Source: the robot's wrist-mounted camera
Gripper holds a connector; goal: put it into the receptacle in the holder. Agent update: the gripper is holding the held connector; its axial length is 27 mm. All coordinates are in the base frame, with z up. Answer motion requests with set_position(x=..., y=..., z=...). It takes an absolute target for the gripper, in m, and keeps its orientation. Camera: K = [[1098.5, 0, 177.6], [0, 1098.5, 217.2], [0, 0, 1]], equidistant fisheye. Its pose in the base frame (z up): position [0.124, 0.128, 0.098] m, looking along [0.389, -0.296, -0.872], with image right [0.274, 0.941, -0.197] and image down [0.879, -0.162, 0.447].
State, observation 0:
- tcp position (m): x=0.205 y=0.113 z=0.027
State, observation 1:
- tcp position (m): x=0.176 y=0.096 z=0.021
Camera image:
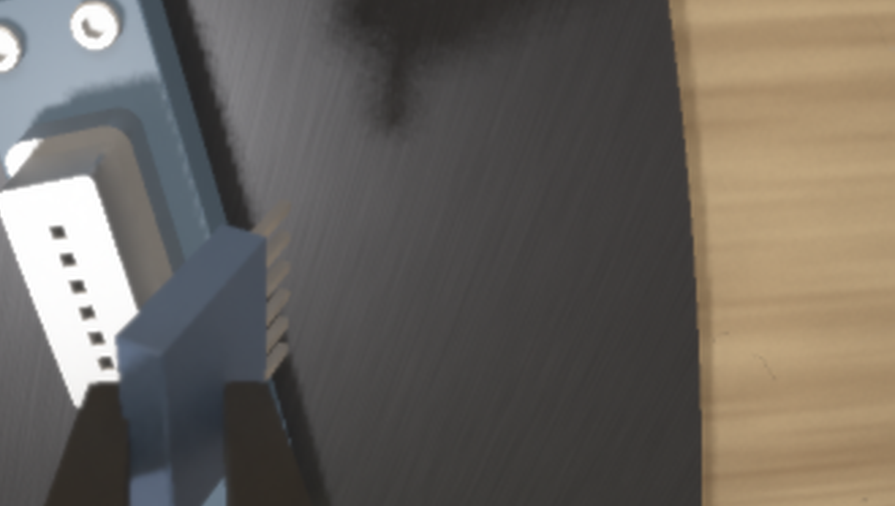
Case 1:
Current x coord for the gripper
0.176
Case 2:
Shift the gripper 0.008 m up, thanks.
set_position(x=0.176, y=0.096, z=0.029)
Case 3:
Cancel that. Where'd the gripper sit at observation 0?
x=0.205 y=0.113 z=0.027
